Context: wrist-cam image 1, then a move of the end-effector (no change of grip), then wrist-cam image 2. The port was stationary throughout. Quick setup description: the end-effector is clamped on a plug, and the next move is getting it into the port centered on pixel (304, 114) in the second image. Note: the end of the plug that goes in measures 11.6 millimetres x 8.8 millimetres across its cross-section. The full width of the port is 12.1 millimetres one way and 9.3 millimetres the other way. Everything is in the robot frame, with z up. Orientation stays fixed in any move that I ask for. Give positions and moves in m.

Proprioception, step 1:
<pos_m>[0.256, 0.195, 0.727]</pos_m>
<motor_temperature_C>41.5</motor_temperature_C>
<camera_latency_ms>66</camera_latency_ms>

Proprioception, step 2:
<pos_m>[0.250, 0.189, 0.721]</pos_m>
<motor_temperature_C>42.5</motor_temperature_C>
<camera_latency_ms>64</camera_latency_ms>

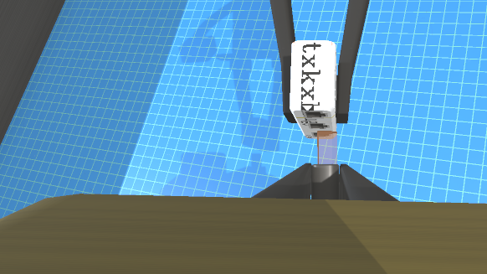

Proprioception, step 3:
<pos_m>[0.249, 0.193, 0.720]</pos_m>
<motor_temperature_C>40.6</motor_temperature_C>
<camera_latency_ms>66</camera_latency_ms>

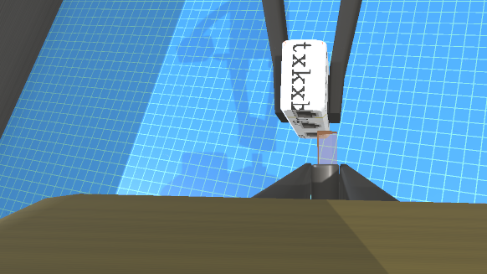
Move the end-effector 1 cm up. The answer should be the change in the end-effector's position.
[0.000, 0.000, 0.010]
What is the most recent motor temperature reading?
40.6 C
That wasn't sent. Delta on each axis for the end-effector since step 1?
[-0.007, -0.002, -0.007]
